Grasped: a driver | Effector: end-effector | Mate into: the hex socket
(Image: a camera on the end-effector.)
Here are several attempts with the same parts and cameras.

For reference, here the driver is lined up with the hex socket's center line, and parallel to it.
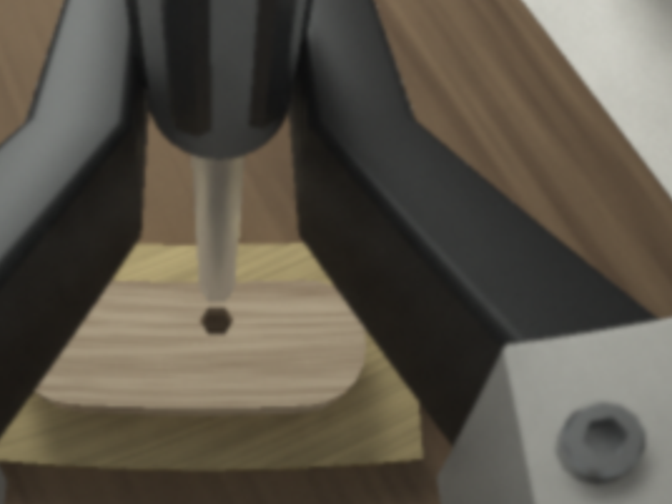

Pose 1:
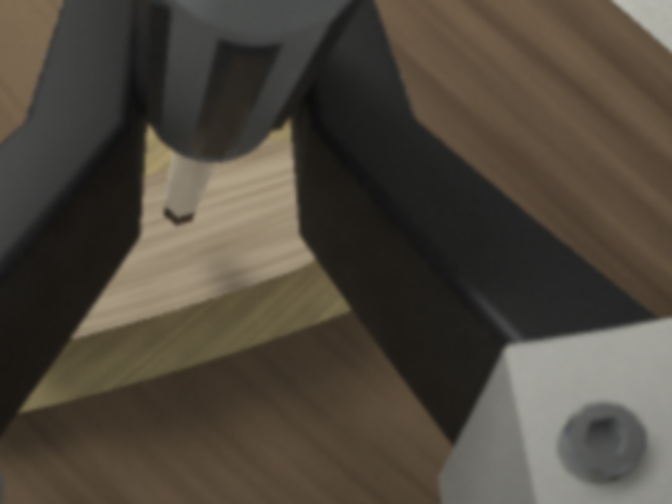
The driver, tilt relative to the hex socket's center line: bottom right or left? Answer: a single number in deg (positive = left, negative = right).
0.0
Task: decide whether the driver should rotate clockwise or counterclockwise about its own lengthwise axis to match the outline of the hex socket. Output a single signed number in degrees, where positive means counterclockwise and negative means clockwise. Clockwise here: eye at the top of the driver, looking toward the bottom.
0.0
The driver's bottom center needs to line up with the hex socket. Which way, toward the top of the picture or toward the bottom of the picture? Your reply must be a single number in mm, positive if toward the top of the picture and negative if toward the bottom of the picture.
-0.2
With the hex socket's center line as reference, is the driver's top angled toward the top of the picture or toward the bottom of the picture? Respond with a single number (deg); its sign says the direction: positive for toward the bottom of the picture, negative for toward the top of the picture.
0.0

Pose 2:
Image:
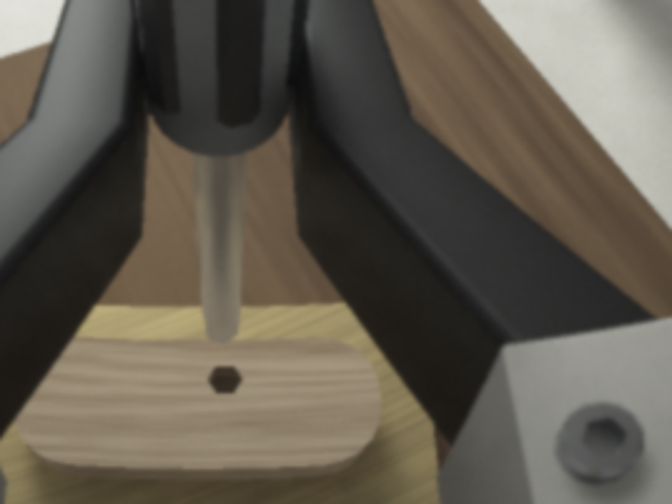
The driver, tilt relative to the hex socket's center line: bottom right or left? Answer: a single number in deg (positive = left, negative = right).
-0.4
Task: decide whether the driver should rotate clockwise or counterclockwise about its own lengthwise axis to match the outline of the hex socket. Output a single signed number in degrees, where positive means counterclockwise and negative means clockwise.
22.9
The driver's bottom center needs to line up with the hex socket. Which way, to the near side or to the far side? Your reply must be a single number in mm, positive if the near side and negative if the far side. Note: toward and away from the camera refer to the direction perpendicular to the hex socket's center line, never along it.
2.3
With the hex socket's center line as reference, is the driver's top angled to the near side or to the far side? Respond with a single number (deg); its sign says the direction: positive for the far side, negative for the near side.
-2.0

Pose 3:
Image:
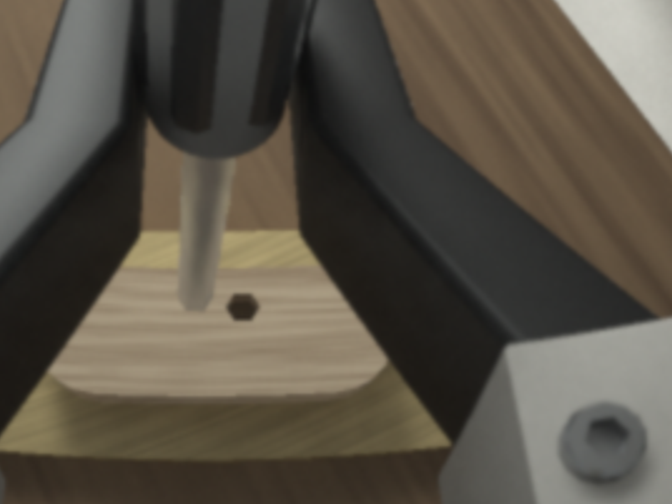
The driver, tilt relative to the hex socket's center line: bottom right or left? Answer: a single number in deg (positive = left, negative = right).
2.4
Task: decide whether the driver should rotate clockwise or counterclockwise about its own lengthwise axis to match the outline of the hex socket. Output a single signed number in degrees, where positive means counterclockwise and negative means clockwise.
0.0
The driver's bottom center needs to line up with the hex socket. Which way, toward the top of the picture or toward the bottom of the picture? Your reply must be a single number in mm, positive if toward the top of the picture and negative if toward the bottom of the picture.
3.5
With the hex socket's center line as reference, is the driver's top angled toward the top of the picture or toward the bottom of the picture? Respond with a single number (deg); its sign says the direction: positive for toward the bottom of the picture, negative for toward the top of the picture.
-1.2

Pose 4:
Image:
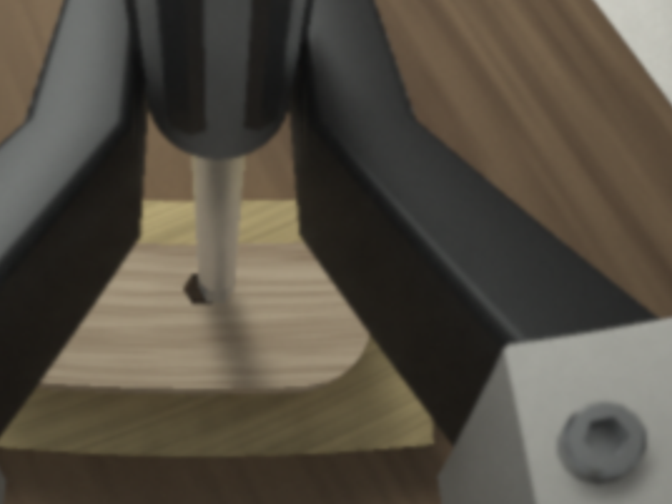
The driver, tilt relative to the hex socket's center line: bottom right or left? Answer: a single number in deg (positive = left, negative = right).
-0.2
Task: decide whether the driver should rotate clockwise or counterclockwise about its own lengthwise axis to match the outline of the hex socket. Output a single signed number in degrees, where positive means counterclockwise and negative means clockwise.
3.7
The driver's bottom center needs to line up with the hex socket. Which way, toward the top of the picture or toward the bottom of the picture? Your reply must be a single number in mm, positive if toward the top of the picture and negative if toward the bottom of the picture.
0.2
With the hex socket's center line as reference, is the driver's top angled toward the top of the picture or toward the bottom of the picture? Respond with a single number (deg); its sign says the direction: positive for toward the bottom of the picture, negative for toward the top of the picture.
-3.2

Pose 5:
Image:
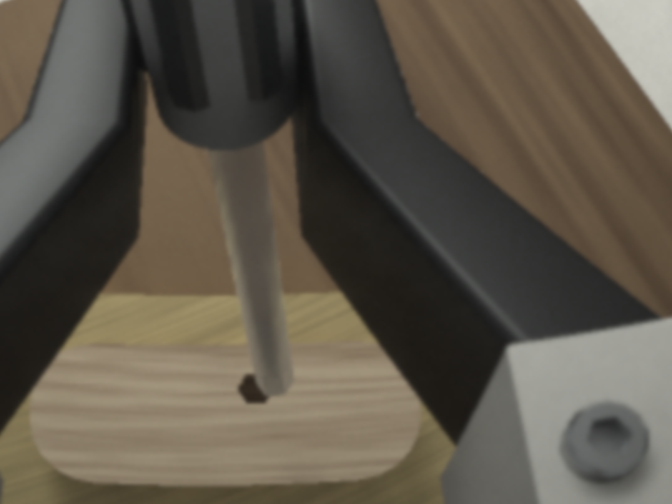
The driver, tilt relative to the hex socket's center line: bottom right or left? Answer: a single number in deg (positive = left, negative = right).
-5.7
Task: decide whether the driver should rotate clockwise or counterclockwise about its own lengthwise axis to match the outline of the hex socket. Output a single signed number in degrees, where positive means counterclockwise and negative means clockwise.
-0.1
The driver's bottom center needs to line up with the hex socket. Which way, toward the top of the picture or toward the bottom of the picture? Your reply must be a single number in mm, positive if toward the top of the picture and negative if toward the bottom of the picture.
0.3
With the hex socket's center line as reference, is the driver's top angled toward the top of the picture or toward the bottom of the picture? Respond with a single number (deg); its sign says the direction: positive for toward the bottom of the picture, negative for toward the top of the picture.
-16.0
